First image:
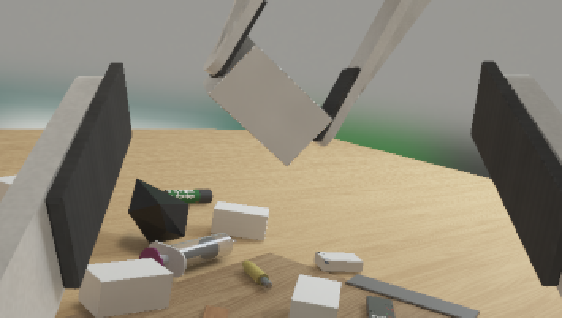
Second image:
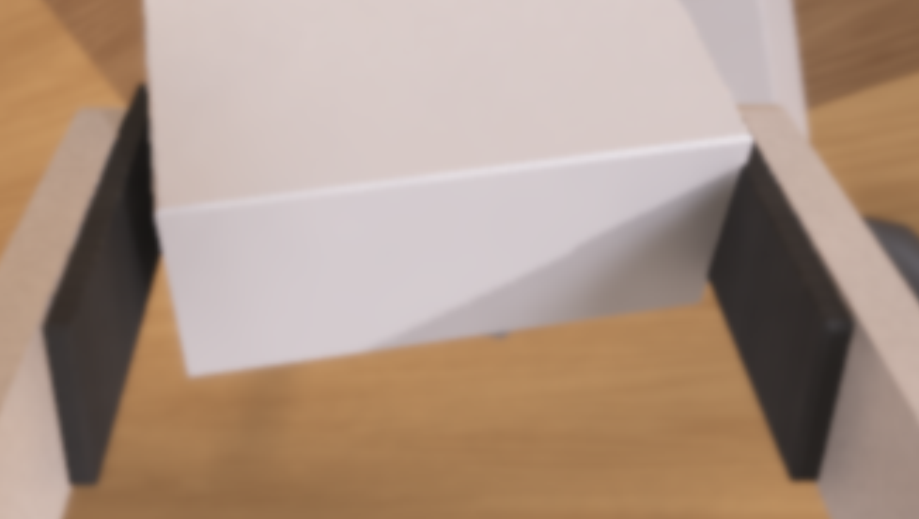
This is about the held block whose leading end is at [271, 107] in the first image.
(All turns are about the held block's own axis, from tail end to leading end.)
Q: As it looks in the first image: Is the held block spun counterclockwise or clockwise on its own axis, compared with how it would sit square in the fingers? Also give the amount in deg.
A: clockwise, 10 degrees
